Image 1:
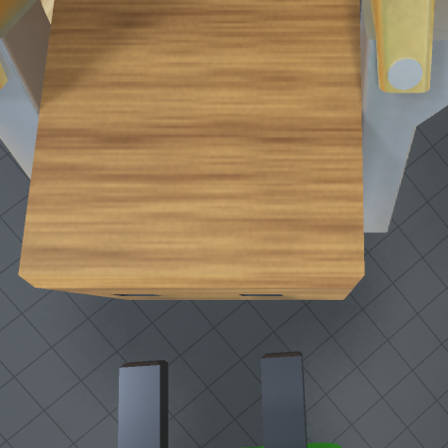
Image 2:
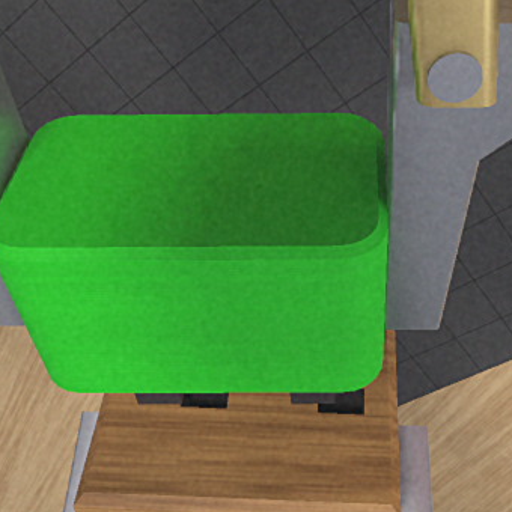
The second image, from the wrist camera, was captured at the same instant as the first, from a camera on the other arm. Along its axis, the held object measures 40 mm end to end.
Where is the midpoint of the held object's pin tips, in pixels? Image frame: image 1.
(213, 357)
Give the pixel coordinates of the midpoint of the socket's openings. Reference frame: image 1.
(200, 295)
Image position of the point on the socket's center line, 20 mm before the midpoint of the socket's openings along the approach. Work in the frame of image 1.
(193, 414)
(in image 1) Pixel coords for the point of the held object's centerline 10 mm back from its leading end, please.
(214, 423)
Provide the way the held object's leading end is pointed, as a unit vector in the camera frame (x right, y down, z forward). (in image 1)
[-0.06, -0.98, 0.19]
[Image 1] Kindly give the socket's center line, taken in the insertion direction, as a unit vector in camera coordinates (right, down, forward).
[0.00, -0.98, 0.20]
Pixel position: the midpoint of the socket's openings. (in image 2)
(273, 397)
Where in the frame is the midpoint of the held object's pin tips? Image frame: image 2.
(238, 394)
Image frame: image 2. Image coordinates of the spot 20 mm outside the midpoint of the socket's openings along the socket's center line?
(270, 316)
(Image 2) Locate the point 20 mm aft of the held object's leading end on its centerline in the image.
(219, 301)
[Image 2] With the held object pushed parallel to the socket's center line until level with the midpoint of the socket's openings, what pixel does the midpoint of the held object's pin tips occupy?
(241, 433)
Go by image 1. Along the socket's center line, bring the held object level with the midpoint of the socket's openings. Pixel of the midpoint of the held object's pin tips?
(216, 292)
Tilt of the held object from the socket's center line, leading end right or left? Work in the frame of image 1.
left
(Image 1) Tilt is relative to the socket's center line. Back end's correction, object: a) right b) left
b
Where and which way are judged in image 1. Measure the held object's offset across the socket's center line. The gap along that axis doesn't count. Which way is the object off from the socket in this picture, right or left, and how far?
Right, 2.6 mm
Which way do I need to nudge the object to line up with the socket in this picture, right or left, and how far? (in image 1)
Left, 2.6 mm
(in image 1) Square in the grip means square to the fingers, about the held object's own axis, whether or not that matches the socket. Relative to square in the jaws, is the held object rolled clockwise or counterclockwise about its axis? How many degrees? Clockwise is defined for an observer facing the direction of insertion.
1° counterclockwise
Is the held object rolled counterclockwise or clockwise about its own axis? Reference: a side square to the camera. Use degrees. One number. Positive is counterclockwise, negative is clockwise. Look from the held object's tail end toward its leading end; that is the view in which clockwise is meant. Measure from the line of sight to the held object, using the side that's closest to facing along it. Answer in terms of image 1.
13
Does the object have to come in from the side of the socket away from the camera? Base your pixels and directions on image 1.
No
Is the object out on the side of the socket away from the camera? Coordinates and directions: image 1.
No
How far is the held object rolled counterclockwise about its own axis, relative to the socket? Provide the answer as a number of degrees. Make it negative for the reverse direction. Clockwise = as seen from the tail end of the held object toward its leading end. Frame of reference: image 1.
1
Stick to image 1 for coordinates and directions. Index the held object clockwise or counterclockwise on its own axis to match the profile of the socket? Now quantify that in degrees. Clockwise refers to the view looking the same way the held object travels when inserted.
1° clockwise
